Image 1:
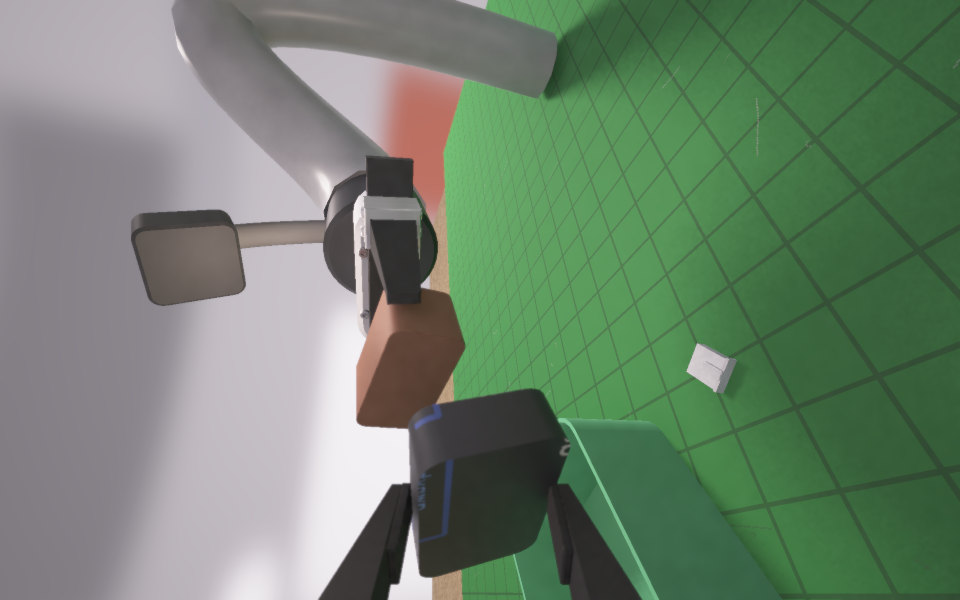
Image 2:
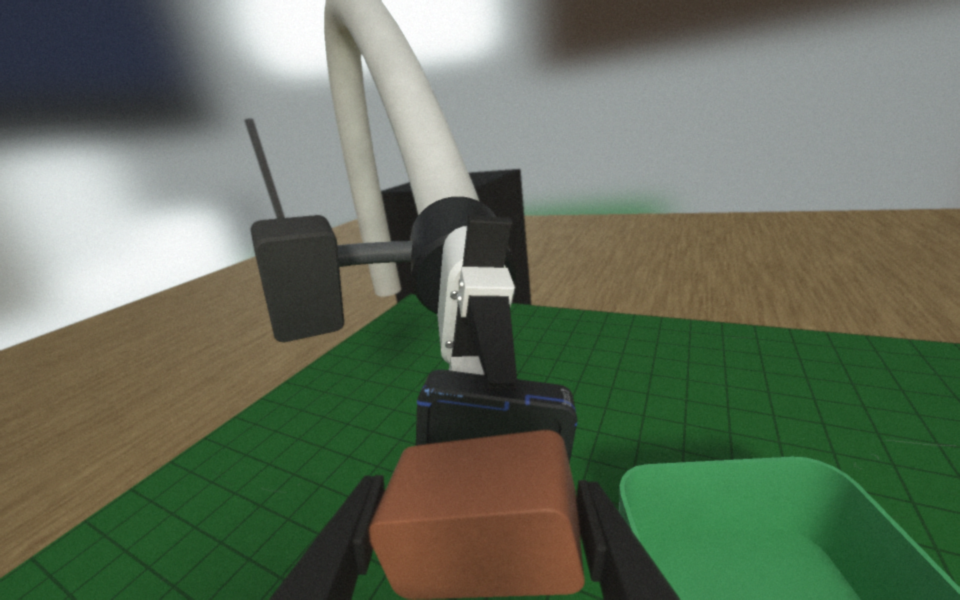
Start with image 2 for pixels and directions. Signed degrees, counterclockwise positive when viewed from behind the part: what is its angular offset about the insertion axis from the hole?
+19

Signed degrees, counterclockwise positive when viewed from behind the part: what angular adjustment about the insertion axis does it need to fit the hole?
-19

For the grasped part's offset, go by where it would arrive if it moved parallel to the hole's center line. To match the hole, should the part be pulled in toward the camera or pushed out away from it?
Pushed out

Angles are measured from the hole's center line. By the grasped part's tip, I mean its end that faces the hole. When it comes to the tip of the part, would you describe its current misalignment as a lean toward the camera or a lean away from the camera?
Toward

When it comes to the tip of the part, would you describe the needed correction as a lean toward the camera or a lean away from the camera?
Away

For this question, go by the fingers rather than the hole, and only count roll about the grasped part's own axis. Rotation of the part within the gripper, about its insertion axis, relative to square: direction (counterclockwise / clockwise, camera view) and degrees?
counterclockwise, 16°

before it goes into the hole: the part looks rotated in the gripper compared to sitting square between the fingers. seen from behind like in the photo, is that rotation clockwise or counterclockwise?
counterclockwise

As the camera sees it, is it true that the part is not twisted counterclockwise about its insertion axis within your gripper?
No
